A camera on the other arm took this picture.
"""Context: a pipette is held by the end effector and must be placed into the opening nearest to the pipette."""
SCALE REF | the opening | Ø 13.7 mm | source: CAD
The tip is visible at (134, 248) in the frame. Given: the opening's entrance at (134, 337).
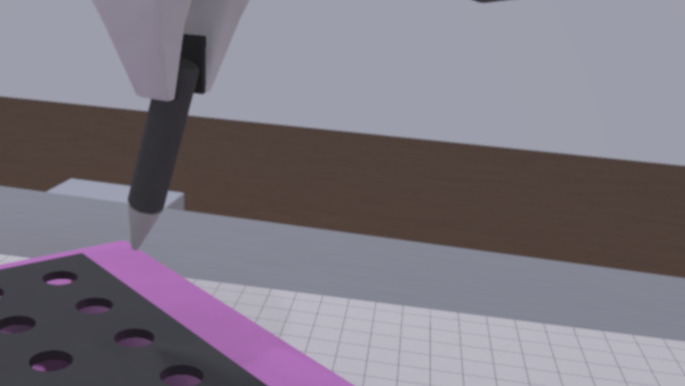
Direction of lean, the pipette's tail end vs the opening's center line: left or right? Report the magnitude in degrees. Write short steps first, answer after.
Tip at (134, 248)
50 mm back along its center line: (169, 108)
If it were straight, that would be at (134, 96)
The difference has a component of 33.9 px right
At about 3.32 px/mm, that's 33.9 / 3.32 = 10.2 mm
Its tail end leans asin(10.2 / 50) = 12° that way, so its tip points left
=> Right, 12 deg
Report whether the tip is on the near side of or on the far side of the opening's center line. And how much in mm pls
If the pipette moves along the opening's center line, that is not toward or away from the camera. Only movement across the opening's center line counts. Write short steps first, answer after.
Tip at (134, 248), opening at (134, 337)
Gap along the axis ≈ 31.4 mm
Pushed straight in, it lands at (134, 335)
Its miss has a component of 2.5 px to the far side
Scale that way ≈ 1.37 px/mm
Offset = 2.5 / 1.37 = 1.8 mm
=> Far side, 1.8 mm
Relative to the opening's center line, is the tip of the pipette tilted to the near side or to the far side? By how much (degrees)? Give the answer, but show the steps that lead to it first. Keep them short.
If it were straight, the pipette would be seen about 69° from end-on
It's seen about 59° from end-on
Its tail end leans 69 - 59 = 10° to the near side, so its tip points to the far side
=> Far side, 10 deg
